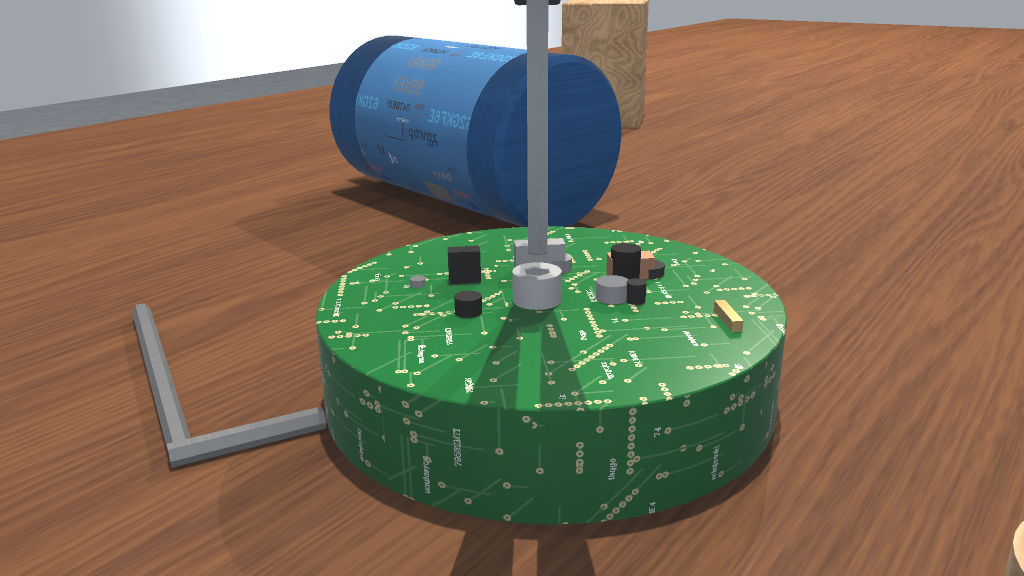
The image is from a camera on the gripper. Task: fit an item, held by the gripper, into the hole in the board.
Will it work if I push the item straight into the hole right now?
No. Turn the item 8° counterclockwise, as seen from its back end. Move the item 0.6 mm to the near side. Then push it straight in.
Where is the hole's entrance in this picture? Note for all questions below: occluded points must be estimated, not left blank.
[536, 270]
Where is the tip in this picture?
[537, 252]
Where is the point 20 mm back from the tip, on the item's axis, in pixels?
[537, 152]
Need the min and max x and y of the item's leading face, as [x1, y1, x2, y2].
[528, 248, 547, 255]
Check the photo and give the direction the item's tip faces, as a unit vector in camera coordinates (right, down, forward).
[0.01, 0.93, 0.37]
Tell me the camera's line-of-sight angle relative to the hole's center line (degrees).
69
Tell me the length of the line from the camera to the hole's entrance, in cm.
16.9 cm
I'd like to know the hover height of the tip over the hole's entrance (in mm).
3.7
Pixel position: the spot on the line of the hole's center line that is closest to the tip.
[536, 253]
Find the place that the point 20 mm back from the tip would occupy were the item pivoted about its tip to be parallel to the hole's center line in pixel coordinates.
[537, 152]
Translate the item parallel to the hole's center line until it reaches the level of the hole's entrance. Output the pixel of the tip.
[537, 269]
